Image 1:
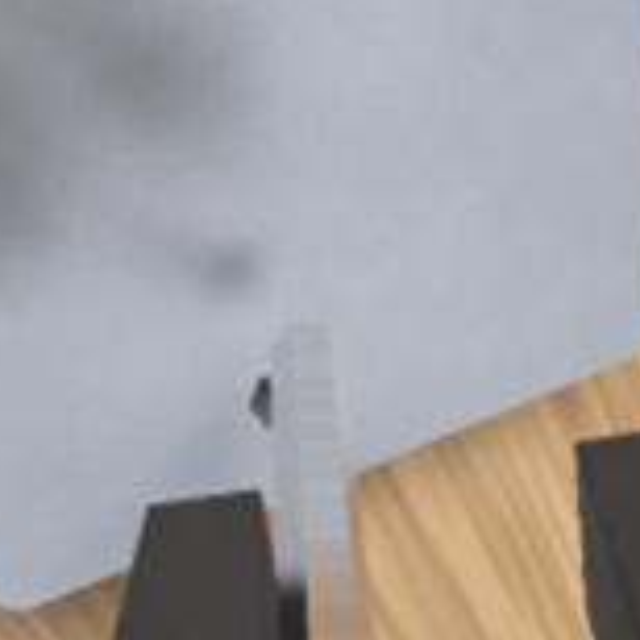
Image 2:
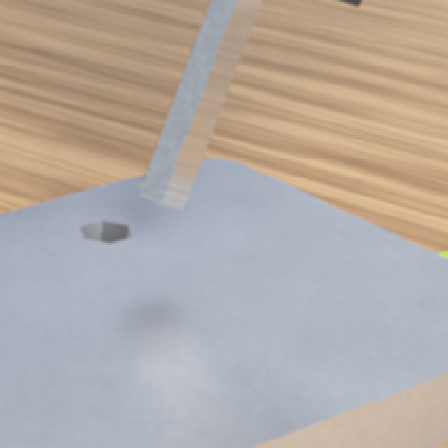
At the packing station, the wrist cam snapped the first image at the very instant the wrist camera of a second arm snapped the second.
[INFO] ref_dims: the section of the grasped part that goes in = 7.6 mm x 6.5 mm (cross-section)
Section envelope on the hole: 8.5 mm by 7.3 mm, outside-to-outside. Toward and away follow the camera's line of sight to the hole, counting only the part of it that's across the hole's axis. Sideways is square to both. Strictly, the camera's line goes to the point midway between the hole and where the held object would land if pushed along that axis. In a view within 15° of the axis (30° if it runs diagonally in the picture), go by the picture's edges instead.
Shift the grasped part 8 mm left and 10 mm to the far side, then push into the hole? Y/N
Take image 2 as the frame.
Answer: No. Swing the grasped part's rear end 17 degrees left and 14 degrees to the near side, pivoting on its tip. Twist it 13 degrees counterclockwise, as seen from its rear end. Then make that move, and guide it straight in.
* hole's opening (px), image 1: (280, 399)
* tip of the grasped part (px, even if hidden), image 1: (306, 347)
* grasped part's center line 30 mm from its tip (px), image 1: (320, 545)
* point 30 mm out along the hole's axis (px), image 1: (402, 560)
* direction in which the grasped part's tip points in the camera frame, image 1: [-0.10, -0.39, 0.92]
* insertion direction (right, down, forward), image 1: [-0.46, -0.33, 0.83]
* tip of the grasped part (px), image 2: (160, 200)
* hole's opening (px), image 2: (105, 231)
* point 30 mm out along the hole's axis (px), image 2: (115, 39)
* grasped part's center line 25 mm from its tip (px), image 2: (223, 33)
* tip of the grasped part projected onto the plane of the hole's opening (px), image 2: (156, 262)
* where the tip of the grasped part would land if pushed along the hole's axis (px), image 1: (270, 304)
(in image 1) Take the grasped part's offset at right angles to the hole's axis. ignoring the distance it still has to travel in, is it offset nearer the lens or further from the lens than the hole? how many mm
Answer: nearer the lens, 11 mm
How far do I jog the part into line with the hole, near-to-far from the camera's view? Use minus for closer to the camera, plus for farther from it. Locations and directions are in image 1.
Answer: +11 mm
